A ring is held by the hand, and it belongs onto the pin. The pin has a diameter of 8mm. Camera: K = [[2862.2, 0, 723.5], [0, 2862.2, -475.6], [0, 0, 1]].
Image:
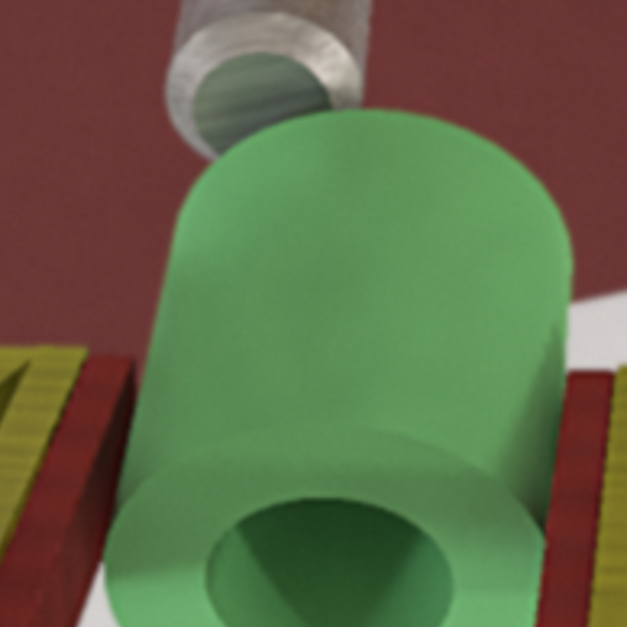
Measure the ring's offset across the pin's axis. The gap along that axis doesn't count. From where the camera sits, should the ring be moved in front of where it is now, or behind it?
in front
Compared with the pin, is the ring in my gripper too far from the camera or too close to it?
It's too far from the camera.
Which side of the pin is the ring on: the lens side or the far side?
the far side
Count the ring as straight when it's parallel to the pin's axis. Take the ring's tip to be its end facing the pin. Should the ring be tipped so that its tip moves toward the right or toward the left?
Its tip should move toward the left.
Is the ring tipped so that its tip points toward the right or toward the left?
Its tip points toward the right.
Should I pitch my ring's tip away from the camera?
Yes.
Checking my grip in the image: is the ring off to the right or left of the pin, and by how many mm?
Right, 5.1 mm
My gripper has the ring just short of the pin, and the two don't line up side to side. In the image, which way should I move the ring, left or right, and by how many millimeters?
Left, 5.1 mm
